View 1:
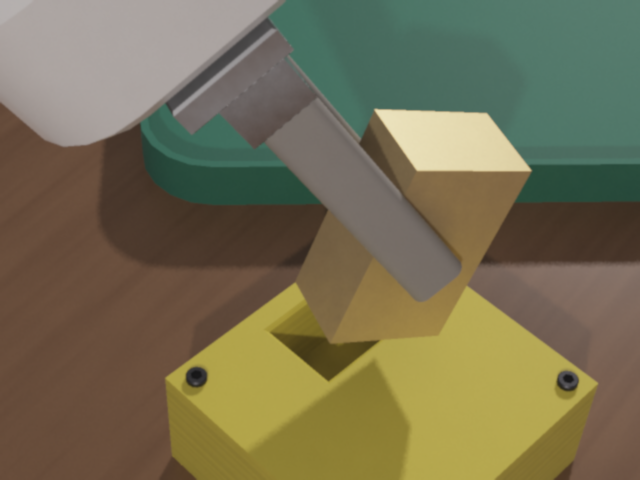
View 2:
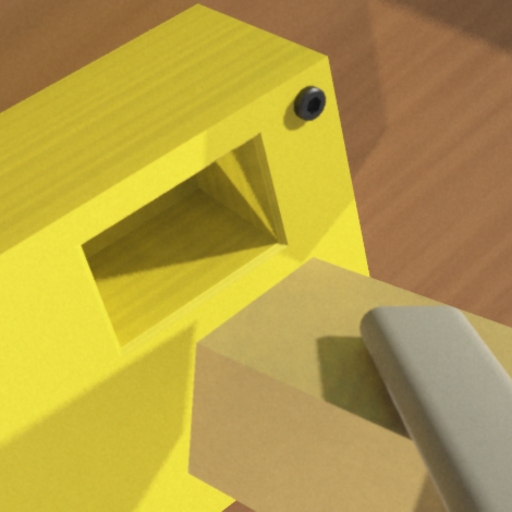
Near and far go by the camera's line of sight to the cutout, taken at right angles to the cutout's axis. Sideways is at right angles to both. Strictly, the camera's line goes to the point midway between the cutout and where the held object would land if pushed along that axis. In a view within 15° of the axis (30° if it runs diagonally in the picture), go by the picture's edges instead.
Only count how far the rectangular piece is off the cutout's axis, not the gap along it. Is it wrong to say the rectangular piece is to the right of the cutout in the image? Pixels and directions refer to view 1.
No
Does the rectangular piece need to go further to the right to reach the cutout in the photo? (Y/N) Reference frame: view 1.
N
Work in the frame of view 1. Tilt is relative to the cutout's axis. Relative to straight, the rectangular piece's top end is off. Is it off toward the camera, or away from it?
away
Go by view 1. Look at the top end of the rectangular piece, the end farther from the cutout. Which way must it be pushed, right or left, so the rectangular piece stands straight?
Left
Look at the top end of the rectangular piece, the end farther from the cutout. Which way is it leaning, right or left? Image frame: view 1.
Right
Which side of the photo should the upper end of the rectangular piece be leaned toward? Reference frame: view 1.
The left.
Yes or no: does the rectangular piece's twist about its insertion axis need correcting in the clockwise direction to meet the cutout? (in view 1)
No
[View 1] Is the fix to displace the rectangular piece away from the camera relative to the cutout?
Yes
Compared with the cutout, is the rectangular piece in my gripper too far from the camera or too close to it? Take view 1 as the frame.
It's too close to the camera.
